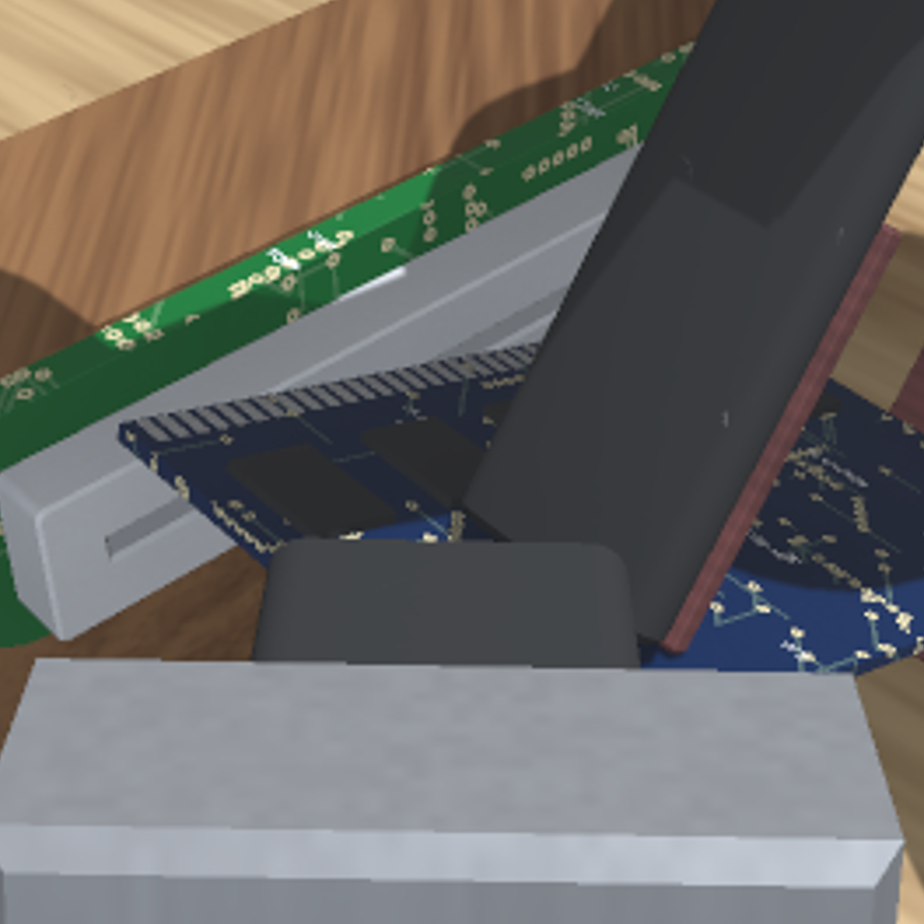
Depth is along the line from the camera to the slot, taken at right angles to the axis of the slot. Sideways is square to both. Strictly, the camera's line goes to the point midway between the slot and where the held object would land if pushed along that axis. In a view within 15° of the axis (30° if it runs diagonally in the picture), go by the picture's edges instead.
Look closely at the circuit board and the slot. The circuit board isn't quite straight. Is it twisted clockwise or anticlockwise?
clockwise
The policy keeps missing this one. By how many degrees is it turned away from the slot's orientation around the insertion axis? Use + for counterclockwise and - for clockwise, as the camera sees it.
-18.5°
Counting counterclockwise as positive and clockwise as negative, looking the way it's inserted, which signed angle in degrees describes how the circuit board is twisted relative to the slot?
-18.5°
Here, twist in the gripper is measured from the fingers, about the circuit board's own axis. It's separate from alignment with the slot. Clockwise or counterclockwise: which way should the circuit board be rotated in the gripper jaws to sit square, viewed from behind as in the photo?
Clockwise
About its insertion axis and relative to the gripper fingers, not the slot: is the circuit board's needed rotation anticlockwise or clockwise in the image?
clockwise
